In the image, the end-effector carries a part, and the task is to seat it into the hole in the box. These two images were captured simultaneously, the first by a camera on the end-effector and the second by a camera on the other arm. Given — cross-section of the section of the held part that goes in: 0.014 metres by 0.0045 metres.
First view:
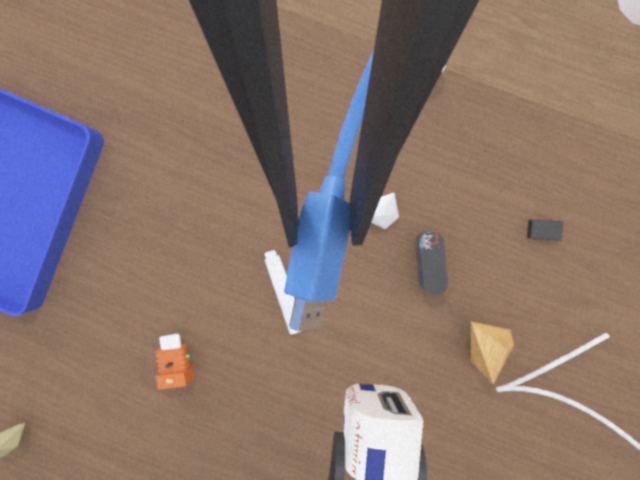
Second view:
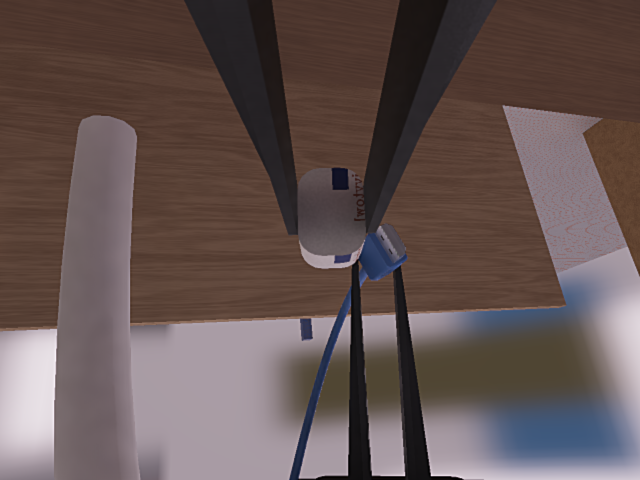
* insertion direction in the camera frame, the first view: [-0.09, 1.00, -0.01]
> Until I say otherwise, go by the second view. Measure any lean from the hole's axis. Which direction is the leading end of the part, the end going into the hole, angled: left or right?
right
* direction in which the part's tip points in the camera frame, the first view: [-0.21, 0.98, -0.02]
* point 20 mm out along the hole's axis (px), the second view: (321, 248)
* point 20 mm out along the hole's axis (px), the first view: (398, 332)
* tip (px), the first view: (303, 327)
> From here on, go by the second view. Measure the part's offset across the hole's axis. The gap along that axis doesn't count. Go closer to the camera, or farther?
Closer.
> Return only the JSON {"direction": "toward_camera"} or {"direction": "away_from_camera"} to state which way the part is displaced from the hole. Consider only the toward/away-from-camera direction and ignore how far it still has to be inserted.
{"direction": "away_from_camera"}
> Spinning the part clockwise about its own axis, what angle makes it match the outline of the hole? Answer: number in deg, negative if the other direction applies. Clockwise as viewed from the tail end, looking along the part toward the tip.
-27.6
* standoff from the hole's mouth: 18.5 mm
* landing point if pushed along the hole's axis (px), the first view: (297, 390)
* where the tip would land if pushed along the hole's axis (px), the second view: (404, 221)
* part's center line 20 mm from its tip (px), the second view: (381, 253)
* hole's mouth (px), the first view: (392, 402)
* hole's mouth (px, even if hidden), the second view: (321, 230)
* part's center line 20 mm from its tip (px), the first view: (317, 260)
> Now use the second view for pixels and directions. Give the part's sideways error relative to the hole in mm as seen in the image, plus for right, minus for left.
+25.3 mm
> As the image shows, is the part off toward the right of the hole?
Yes
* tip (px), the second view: (394, 238)
